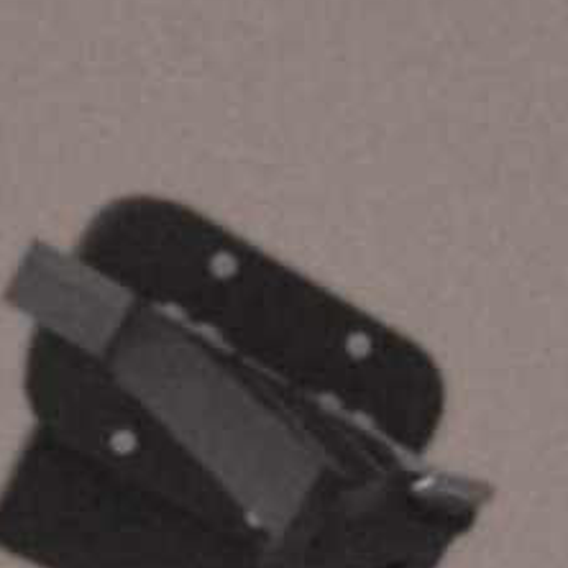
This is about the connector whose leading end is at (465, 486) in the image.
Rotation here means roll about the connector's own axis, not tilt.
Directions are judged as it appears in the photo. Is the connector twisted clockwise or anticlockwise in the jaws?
anticlockwise
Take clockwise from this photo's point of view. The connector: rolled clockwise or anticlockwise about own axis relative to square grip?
anticlockwise
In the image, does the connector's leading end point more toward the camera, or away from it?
toward
